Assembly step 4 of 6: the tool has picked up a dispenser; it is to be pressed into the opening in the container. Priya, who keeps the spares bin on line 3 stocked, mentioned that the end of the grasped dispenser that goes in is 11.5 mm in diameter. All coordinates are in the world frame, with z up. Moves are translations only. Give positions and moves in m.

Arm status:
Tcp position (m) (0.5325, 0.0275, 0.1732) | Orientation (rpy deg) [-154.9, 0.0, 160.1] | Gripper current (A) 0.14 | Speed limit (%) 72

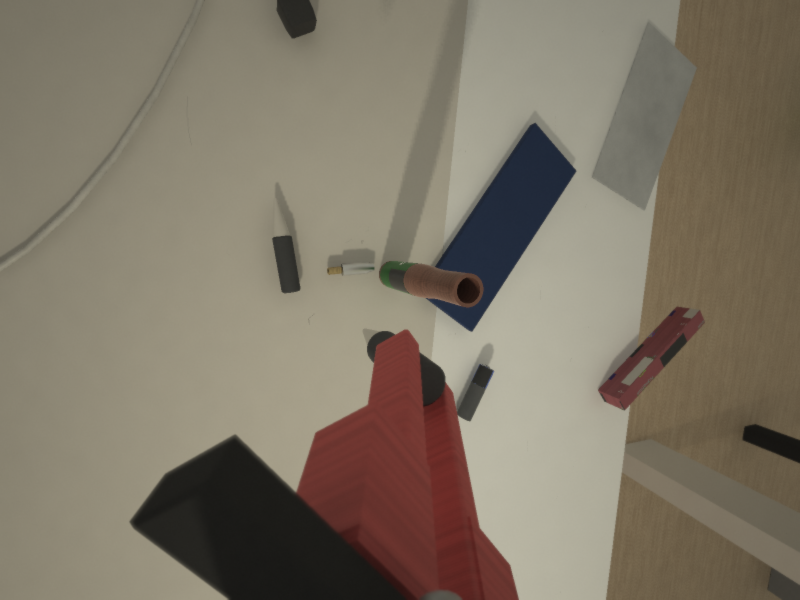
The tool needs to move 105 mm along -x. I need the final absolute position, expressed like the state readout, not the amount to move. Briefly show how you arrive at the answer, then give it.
Now at (0.5325, 0.0275, 0.1732)
Move by (-0.1050, 0.0000, 0.0000)
x: 0.5325 - 0.1050 = 0.4275
y: 0.0275 + 0.0000 = 0.0275
z: 0.1732 + 0.0000 = 0.1732
Final answer: (0.4275, 0.0275, 0.1732)
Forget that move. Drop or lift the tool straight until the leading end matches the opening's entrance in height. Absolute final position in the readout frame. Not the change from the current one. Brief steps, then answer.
Now at (0.5325, 0.0275, 0.1732)
Move by (0.0000, 0.0000, -0.0002)
x: 0.5325 + 0.0000 = 0.5325
y: 0.0275 + 0.0000 = 0.0275
z: 0.1732 - 0.0002 = 0.1730
Final answer: (0.5325, 0.0275, 0.1730)
